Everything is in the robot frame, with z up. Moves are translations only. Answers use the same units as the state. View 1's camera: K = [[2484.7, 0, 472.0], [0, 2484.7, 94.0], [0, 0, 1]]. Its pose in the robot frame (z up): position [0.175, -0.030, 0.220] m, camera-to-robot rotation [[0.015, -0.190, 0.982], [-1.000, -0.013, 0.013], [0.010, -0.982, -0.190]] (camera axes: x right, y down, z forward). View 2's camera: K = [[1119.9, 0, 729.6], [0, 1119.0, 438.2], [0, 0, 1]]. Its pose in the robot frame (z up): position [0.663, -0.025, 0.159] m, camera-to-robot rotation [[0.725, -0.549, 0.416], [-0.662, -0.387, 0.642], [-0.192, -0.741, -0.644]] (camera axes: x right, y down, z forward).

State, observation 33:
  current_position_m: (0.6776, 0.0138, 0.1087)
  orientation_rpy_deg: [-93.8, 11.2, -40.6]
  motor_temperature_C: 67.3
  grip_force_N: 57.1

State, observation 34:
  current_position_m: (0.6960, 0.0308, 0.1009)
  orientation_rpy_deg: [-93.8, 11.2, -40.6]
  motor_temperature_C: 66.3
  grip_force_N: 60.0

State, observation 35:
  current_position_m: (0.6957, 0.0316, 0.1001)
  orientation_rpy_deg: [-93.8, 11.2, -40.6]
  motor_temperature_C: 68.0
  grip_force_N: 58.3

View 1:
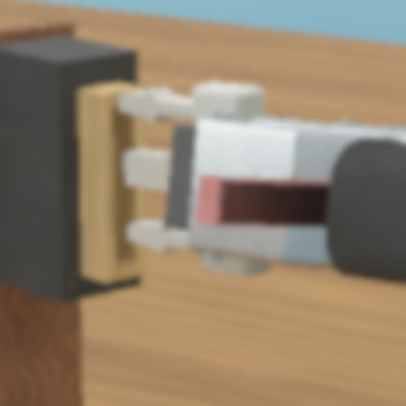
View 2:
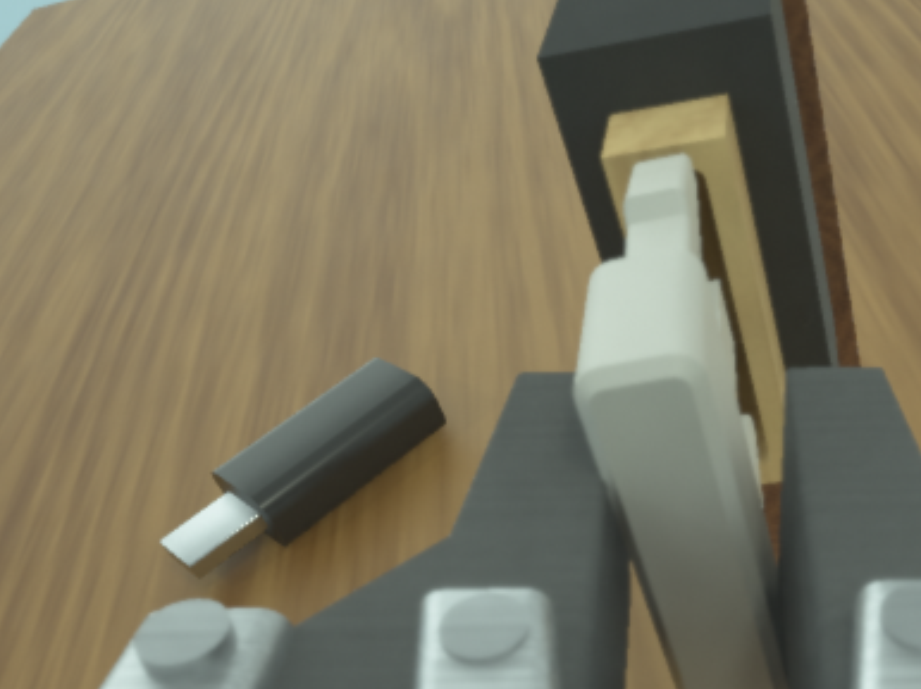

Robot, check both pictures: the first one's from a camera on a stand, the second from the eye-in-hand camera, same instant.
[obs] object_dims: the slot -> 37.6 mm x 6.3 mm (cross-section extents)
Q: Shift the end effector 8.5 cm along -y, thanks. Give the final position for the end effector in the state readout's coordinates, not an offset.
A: (0.6957, -0.0534, 0.1001)
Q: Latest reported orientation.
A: [-93.8, 11.2, -40.6]
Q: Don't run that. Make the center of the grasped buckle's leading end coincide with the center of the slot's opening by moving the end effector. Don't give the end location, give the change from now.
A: (0.0019, 0.0020, -0.0048)
